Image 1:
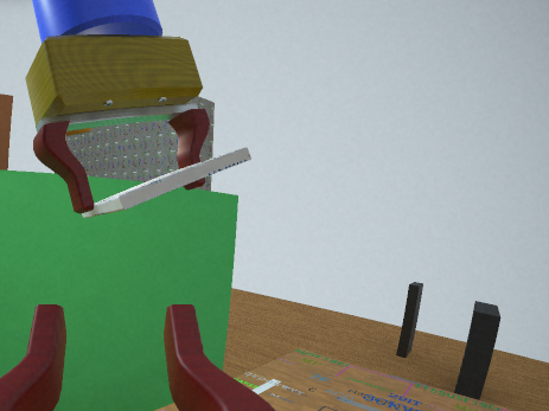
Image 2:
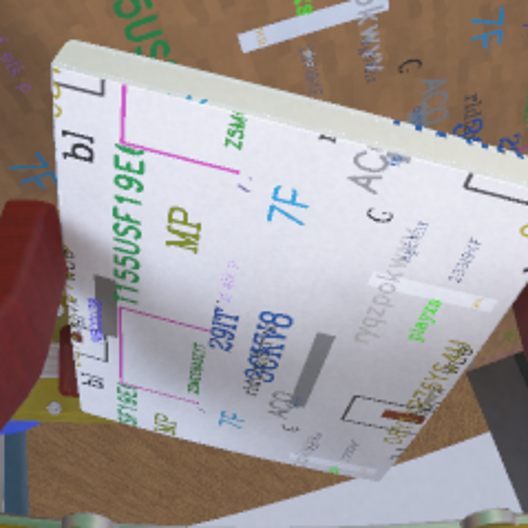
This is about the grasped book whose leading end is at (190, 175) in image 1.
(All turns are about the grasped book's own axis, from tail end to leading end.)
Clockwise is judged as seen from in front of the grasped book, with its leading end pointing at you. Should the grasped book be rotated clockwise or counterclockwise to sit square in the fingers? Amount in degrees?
10° clockwise

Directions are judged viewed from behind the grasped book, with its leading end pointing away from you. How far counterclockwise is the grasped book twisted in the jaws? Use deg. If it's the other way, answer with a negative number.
-10
